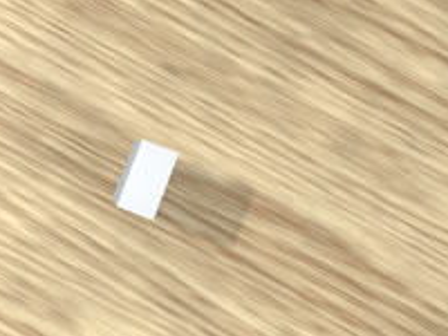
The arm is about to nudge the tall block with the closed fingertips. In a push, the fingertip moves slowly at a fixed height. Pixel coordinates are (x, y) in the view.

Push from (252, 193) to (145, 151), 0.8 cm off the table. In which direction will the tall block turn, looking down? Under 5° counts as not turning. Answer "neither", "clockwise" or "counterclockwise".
counterclockwise
